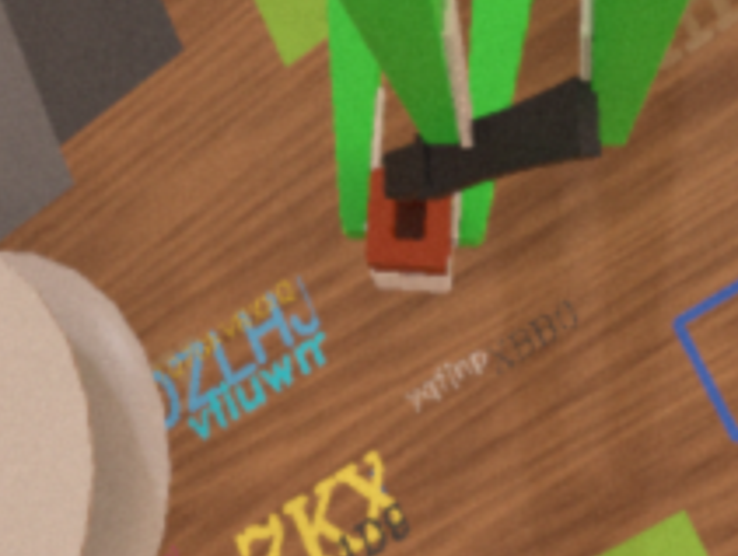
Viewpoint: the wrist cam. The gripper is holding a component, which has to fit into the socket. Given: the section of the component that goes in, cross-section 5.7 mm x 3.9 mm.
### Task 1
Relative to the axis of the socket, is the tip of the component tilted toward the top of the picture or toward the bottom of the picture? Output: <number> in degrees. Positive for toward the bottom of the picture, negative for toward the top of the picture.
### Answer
-3
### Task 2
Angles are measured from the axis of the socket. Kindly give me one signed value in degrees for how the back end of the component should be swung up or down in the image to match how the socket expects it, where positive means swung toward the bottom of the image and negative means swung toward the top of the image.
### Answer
-3°
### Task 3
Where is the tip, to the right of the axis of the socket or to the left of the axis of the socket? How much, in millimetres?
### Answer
Left, 0.1 mm
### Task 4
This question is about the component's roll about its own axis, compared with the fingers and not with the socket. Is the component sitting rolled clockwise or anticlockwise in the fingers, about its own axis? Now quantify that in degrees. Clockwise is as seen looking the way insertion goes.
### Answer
Anticlockwise, 5°
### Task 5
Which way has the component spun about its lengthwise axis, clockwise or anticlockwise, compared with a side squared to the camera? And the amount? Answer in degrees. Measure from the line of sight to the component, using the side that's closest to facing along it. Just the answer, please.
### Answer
Clockwise, 18°
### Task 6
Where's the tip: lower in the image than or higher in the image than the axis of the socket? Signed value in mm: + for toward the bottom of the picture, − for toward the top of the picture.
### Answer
2.3
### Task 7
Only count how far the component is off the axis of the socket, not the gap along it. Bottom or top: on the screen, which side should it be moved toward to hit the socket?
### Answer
top
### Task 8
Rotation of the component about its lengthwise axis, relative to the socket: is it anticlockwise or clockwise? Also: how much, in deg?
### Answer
Anticlockwise, 8°
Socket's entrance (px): (409, 217)
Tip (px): (396, 177)
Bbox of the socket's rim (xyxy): [391, 194, 427, 240]
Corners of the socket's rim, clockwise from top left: (394, 194), (427, 196), (424, 240), (391, 238)
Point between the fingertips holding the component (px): (525, 128)
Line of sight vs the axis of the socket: 12°
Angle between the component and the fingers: 38°
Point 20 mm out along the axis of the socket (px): (402, 184)
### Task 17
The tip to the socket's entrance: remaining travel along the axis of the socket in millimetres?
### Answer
Unclear from nearly end-on: probably 15 to 36 mm. A side view would help.
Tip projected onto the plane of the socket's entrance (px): (408, 232)
